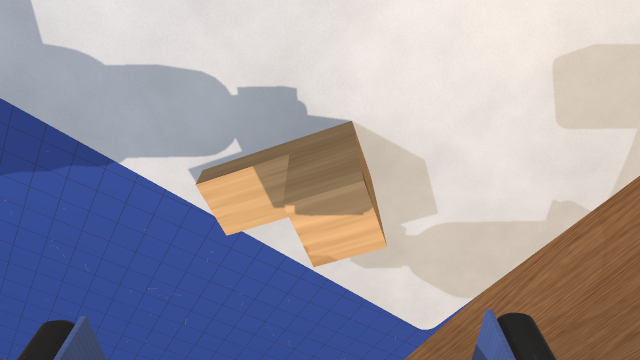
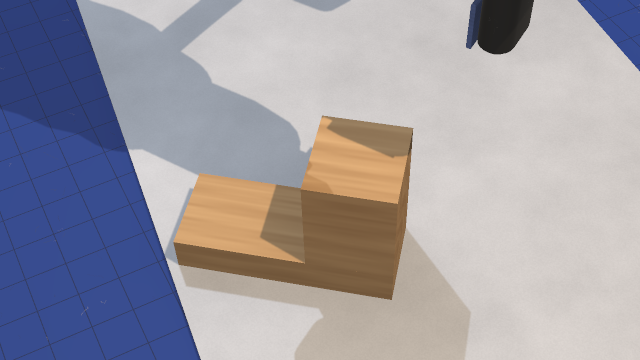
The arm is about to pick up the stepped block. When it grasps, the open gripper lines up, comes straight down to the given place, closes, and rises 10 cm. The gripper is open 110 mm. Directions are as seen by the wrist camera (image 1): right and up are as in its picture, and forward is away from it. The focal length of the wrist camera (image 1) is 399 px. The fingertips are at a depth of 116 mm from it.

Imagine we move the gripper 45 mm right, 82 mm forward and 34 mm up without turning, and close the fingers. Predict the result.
It's held firmly, and lifts cleanly.

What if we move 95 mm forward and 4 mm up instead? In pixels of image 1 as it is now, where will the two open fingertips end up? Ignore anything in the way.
[198, 262] and [406, 259]

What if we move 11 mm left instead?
[64, 342] and [441, 336]

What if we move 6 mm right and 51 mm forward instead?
[180, 292] and [442, 288]

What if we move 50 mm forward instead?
[166, 293] and [430, 289]

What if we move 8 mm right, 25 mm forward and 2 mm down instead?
[161, 318] and [471, 313]

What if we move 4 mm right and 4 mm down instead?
[113, 358] and [490, 352]

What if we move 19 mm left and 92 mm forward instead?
[160, 270] and [371, 267]
